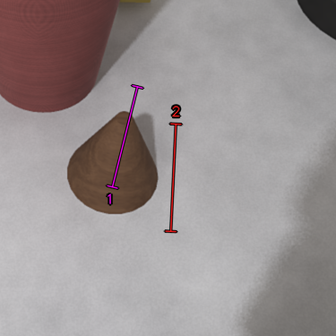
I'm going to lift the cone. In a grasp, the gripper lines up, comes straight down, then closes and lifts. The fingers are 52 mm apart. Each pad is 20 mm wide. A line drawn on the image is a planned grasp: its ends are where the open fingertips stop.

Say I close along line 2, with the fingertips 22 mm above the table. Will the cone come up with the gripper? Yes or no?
No
